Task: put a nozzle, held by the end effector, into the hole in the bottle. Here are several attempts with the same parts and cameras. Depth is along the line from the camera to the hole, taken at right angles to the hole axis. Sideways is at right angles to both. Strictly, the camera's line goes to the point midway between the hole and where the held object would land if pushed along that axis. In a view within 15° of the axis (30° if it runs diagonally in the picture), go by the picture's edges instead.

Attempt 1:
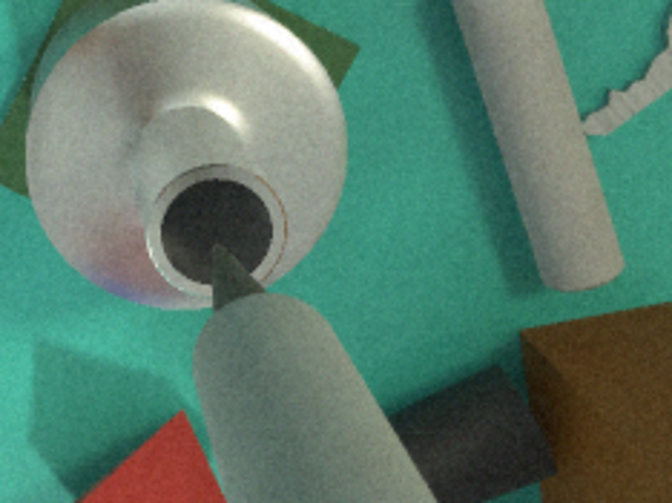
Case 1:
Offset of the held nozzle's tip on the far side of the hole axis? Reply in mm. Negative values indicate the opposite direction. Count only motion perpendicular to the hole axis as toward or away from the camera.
+2
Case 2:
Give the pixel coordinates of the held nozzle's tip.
(218, 250)
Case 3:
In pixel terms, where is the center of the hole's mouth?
(216, 232)
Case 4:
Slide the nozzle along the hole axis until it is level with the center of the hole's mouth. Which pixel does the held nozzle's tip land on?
(217, 248)

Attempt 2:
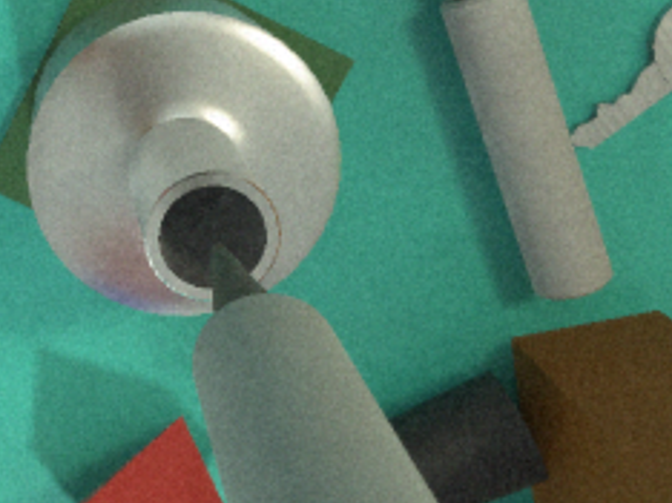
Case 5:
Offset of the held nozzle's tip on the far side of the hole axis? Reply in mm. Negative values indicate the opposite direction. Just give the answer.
0
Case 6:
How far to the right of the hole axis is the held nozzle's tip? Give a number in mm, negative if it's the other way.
0
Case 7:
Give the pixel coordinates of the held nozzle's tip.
(218, 250)
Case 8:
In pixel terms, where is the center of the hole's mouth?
(212, 237)
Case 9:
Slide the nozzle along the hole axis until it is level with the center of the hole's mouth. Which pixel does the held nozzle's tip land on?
(212, 237)

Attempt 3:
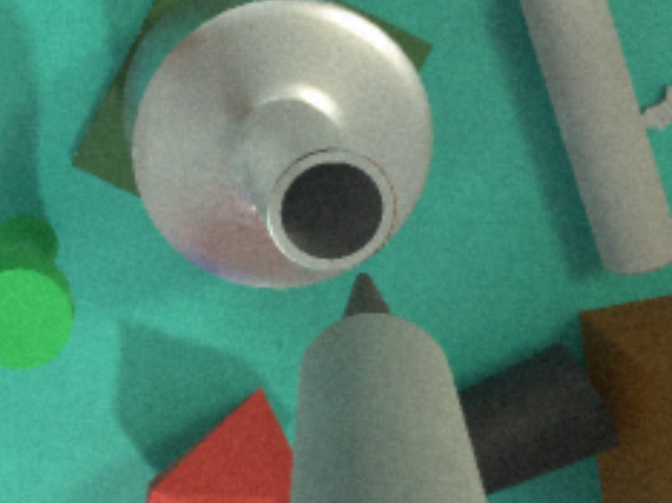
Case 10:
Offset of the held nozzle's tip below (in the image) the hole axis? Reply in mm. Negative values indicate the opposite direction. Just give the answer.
+4
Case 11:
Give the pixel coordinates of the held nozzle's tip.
(363, 279)
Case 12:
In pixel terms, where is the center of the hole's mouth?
(331, 211)
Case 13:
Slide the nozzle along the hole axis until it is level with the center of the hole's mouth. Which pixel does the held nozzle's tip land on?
(330, 235)

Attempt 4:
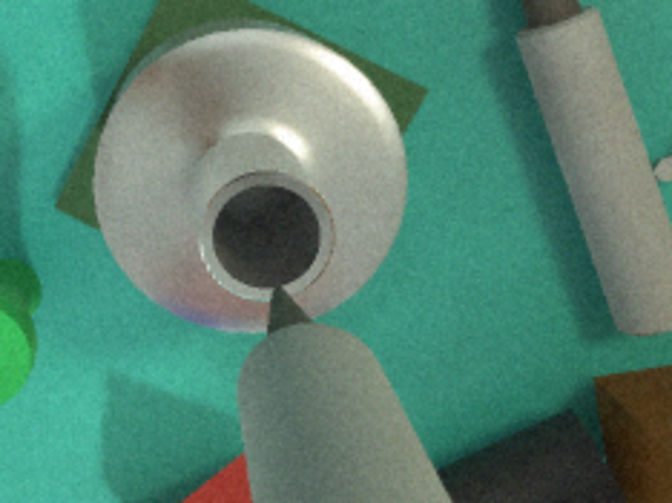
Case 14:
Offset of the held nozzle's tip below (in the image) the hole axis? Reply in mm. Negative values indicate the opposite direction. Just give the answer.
+7
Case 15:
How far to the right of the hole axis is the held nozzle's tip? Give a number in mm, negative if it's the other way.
+1
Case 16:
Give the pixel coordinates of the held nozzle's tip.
(278, 294)
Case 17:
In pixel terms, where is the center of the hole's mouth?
(266, 237)
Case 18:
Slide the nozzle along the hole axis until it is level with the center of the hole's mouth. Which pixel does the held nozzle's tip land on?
(273, 278)
